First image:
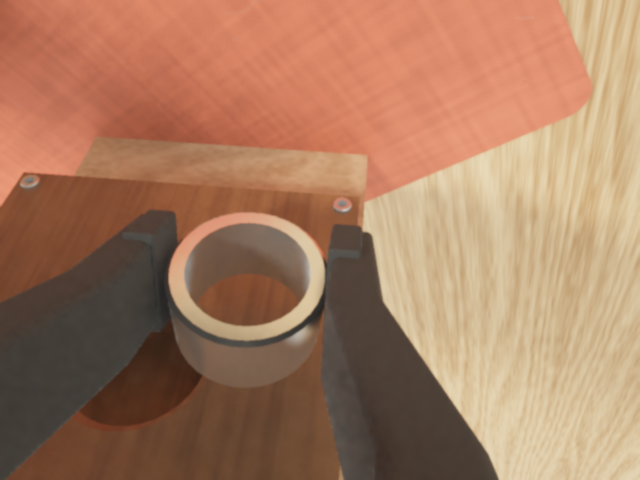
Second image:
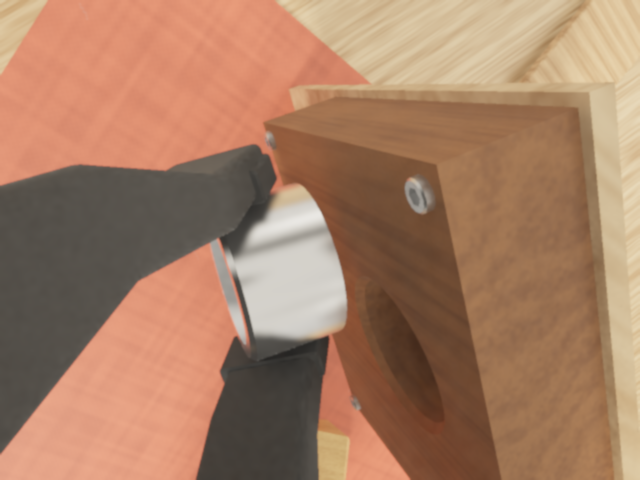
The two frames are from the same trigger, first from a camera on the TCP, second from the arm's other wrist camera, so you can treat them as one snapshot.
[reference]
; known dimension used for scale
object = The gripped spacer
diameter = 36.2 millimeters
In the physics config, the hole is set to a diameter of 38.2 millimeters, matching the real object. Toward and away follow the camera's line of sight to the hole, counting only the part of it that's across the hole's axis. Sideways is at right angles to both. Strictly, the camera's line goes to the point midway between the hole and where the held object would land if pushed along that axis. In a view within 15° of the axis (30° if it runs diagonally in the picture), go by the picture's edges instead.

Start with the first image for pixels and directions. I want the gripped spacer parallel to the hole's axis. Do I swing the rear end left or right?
left

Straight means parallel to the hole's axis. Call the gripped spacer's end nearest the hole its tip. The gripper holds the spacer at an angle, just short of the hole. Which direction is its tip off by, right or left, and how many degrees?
Left, 4.9 degrees

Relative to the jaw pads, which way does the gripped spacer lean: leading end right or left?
left

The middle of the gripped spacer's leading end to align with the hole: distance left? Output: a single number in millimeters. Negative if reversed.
28.9

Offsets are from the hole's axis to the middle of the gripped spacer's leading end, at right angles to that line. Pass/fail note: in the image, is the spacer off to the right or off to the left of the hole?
Off to the right

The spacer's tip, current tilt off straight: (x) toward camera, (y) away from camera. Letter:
y
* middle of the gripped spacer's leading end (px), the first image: [248, 319]
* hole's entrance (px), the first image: [135, 351]
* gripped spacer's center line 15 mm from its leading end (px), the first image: [248, 286]
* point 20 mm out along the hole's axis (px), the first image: [112, 311]
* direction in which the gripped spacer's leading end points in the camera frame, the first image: [-0.11, 0.62, 0.78]
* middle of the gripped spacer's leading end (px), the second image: [313, 257]
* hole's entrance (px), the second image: [394, 353]
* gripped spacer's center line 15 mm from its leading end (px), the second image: [253, 276]
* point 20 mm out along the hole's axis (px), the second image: [323, 389]
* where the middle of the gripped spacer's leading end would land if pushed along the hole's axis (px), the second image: [354, 240]
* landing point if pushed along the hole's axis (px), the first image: [252, 339]
